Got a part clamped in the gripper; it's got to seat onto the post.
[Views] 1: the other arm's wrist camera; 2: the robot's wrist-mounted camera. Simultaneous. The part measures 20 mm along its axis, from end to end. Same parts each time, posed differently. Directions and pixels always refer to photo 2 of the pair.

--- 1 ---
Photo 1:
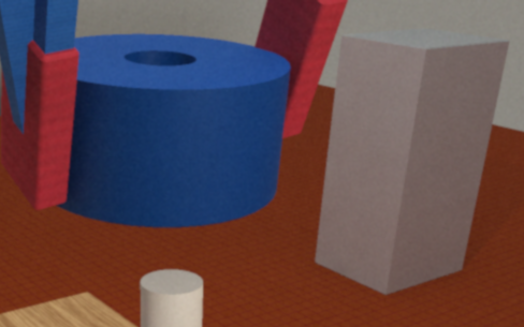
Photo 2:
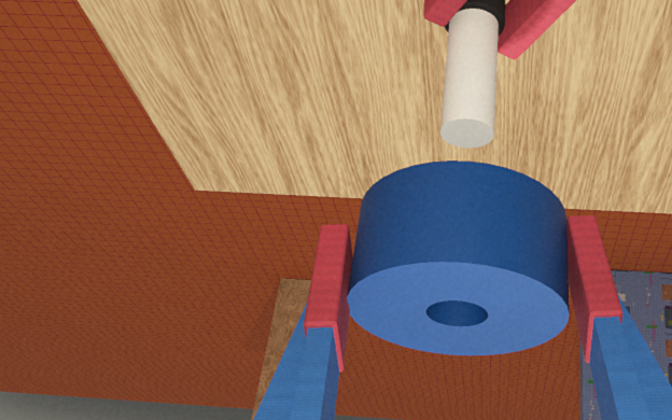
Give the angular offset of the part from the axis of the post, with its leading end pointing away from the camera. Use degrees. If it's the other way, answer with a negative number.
+3.8

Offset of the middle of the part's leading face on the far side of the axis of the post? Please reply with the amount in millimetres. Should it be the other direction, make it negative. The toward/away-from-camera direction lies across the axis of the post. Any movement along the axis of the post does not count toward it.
+5

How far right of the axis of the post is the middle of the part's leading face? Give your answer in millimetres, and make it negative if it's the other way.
0

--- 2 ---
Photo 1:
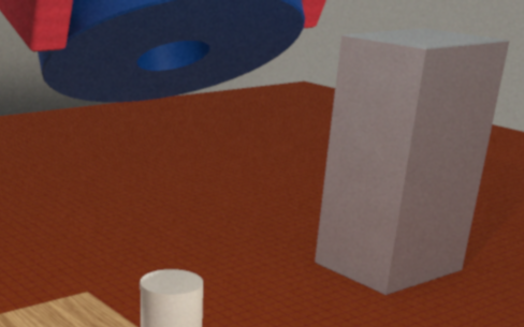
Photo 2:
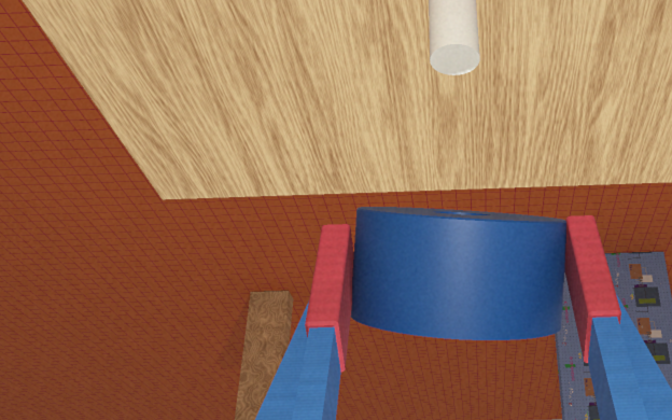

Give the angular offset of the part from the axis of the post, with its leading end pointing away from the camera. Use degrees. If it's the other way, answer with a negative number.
-29.4

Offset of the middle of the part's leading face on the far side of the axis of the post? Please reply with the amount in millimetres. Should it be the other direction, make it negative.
0

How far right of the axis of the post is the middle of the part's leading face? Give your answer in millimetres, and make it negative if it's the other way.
0

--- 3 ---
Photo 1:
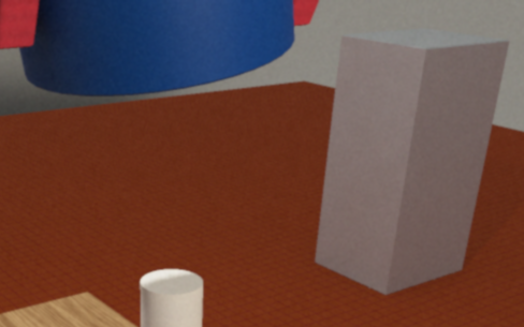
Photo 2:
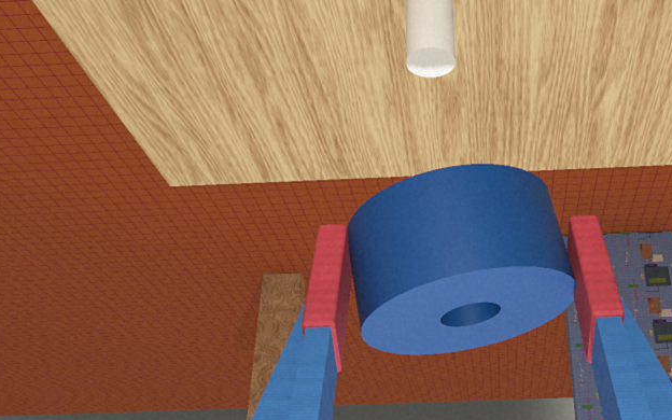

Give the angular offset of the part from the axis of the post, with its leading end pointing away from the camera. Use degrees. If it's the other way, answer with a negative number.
+1.2

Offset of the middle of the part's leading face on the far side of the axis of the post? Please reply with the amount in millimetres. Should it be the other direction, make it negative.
0

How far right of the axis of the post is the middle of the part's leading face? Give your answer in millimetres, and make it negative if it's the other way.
+3

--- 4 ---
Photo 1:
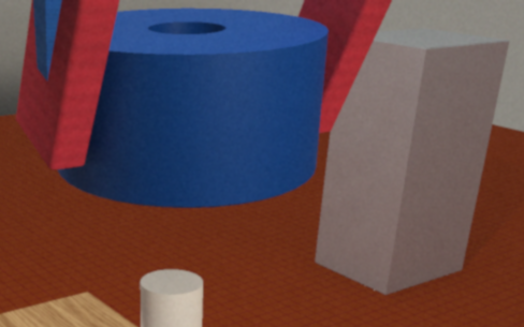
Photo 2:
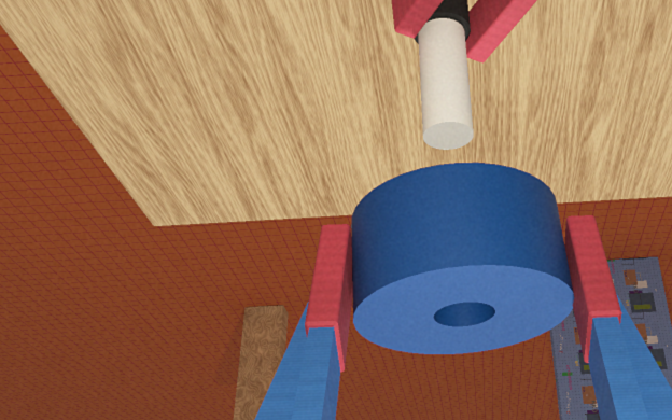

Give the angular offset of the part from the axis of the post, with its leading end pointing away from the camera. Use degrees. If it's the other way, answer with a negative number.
+1.8

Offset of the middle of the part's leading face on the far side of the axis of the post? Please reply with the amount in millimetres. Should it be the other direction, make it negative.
-4

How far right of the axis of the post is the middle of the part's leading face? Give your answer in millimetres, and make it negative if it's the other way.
0
